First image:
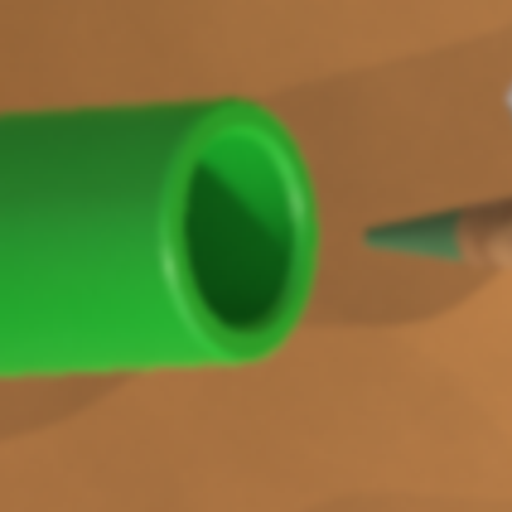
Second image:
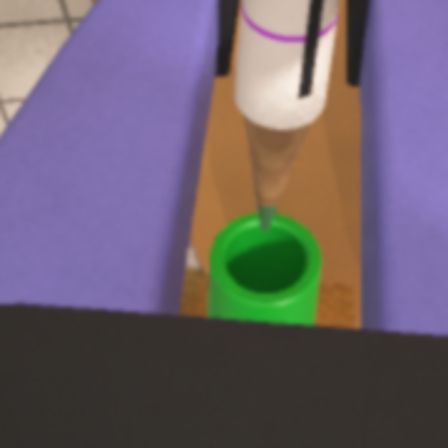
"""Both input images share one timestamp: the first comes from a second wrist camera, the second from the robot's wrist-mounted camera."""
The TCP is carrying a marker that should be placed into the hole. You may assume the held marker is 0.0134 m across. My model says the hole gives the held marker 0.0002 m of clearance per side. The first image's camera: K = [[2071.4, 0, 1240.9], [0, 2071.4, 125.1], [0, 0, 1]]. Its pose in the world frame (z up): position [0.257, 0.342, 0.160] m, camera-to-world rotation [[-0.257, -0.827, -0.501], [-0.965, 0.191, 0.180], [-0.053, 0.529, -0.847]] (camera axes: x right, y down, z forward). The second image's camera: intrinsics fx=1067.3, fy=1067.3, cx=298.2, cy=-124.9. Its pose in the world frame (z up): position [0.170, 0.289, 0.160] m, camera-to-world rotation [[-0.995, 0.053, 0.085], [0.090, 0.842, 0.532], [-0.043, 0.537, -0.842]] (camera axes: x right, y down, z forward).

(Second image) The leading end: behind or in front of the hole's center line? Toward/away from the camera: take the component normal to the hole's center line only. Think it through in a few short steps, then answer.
The second image: leading end at [265, 227], hole at [265, 255]
The first image: leading end at [368, 237], hole at [248, 229]
Let g be the gap along the axis, d the offset away from the second image's camera, and s the offset to the right in the second image
s ≈ -0.5 mm
In the second image it looks 4.3 mm out along the axis: 0.61 g + 0.79 d = 4.3
In the first image it looks 7.6 mm out along the axis: 0.85 g + 0.44 d + 0.29 s = 7.6
Solving: g = 10.5 mm, d = -2.7 mm
Answer: In front

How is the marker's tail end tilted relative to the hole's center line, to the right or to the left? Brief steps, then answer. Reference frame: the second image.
Leading end at [265, 227]
30 mm back along its center line: [280, 93]
If it were straight, that would be at [274, 92]
The difference has a component of 5.8 px to the right
At about 6.79 px/mm, that's 5.8 / 6.79 = 0.9 mm
Its tail end leans asin(0.9 / 30) = 2° that way, so its leading end points to the left
Answer: Right

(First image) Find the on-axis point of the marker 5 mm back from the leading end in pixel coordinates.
[436, 235]

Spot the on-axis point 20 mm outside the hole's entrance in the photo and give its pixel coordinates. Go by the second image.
[271, 174]

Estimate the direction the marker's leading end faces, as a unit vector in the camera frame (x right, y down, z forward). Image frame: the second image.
[-0.09, 0.84, 0.54]

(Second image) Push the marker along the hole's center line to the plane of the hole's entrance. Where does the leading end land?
[262, 268]

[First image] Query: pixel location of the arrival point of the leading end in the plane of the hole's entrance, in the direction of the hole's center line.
[229, 245]

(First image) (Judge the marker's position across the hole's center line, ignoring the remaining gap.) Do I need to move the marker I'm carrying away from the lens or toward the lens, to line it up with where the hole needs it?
I need to move it away from the lens.
